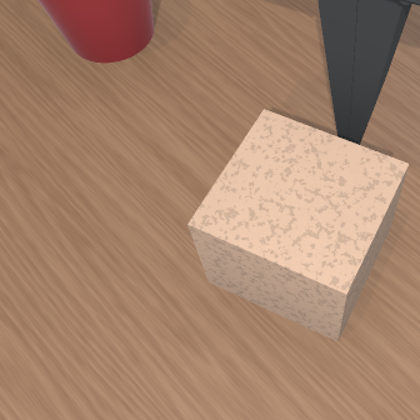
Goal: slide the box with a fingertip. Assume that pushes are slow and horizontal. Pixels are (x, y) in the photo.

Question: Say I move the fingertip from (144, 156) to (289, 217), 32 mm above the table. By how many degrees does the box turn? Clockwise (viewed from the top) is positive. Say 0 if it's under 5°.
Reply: 0
